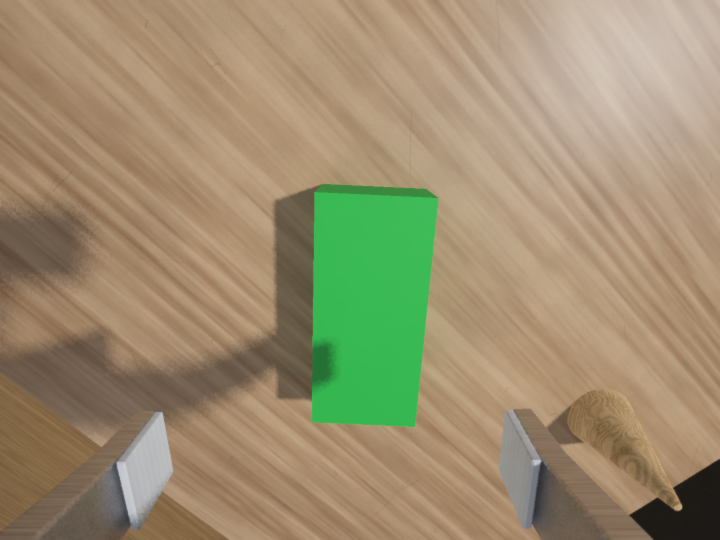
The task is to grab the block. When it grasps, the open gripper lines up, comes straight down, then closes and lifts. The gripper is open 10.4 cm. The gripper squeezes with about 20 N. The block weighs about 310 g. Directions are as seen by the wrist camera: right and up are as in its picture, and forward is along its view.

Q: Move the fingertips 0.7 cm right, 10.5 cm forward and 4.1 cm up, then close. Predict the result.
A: It's held firmly, and lifts cleanly.

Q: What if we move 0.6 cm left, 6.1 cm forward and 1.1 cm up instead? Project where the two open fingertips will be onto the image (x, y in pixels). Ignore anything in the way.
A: (216, 363) and (441, 362)

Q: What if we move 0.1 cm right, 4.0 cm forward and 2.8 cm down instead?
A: (216, 469) and (469, 468)
